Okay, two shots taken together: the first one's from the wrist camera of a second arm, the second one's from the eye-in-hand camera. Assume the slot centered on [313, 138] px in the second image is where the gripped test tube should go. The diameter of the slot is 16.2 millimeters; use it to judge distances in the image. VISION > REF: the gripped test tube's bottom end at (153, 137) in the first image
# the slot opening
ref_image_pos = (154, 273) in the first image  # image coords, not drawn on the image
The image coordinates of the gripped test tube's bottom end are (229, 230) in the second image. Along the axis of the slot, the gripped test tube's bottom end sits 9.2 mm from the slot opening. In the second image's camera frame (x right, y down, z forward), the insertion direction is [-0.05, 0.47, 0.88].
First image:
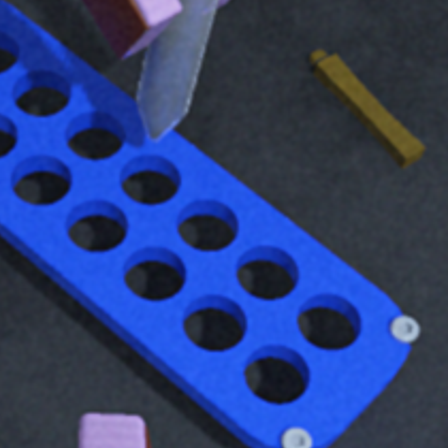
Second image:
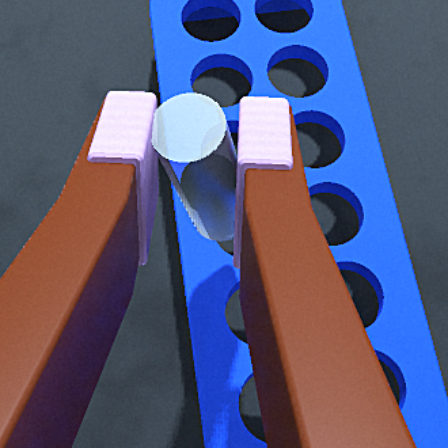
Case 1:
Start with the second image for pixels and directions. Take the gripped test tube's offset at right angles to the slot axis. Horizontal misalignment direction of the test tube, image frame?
left
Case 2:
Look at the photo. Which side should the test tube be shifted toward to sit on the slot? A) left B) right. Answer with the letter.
B
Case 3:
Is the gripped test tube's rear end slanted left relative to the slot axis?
yes
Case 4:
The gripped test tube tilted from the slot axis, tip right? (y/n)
yes
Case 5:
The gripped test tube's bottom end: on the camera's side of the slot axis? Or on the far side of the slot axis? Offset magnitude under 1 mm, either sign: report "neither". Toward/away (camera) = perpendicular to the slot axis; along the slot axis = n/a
camera's side
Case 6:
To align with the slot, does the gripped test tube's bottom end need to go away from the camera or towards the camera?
away
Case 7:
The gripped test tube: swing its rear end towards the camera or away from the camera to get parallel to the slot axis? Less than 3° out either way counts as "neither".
neither
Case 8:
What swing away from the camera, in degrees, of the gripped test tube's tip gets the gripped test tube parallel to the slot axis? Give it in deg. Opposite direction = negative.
-1
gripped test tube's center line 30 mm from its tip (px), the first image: (177, 41)
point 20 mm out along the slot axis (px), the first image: (160, 227)
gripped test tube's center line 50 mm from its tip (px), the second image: (187, 127)
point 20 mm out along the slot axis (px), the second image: (322, 99)
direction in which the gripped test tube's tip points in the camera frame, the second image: [0.10, 0.46, 0.88]
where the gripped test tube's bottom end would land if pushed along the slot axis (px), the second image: (229, 244)
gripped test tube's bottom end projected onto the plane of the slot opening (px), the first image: (151, 160)
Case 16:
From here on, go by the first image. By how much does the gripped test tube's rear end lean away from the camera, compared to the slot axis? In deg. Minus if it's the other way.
6
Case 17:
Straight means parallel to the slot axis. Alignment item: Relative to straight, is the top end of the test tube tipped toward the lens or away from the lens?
The top end is tipped 6° away from the lens.
